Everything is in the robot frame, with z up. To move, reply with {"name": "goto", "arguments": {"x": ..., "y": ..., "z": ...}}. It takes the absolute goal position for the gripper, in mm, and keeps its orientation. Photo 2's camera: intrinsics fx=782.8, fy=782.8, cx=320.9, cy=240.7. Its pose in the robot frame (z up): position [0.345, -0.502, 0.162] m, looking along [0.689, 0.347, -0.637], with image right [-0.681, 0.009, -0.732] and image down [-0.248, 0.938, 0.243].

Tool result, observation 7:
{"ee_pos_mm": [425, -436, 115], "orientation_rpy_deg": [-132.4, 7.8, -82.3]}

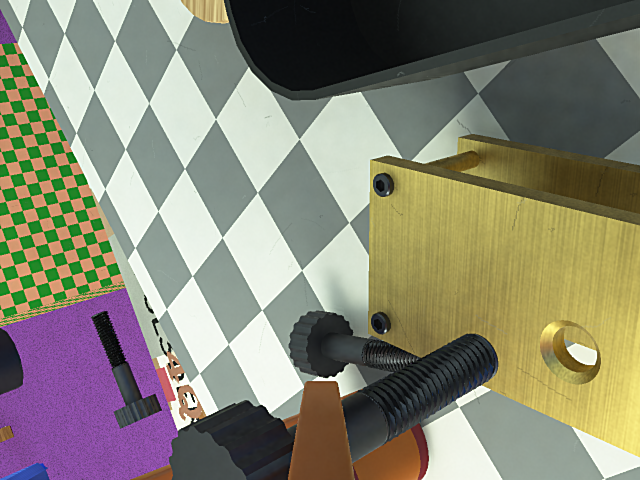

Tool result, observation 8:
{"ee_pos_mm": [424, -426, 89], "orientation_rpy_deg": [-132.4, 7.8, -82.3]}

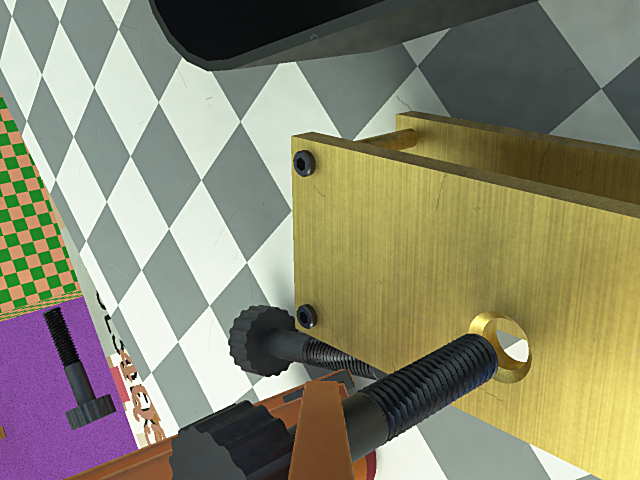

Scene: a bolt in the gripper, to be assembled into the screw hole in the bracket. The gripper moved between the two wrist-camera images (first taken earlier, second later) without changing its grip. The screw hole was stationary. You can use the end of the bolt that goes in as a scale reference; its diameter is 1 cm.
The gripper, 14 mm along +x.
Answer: {"name": "goto", "arguments": {"x": 438, "y": -426, "z": 89}}

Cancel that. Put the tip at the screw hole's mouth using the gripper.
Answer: {"name": "goto", "arguments": {"x": 423, "y": -427, "z": 84}}
